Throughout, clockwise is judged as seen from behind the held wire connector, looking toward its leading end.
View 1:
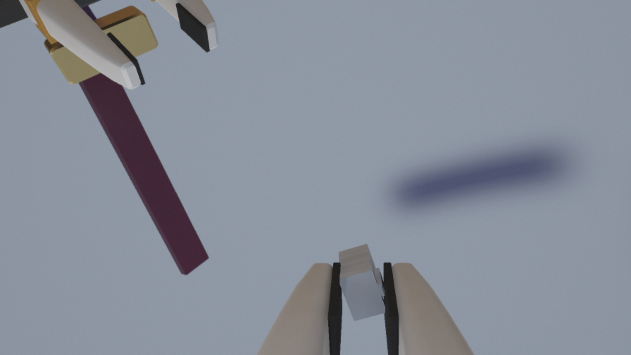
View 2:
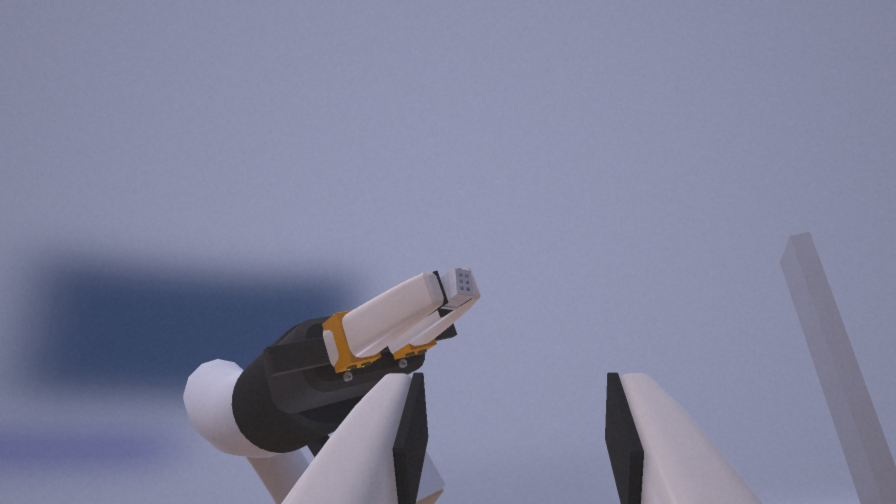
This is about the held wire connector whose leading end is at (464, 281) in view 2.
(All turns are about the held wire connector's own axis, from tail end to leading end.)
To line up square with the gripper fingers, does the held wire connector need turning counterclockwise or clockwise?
clockwise
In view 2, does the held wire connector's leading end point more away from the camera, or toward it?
toward
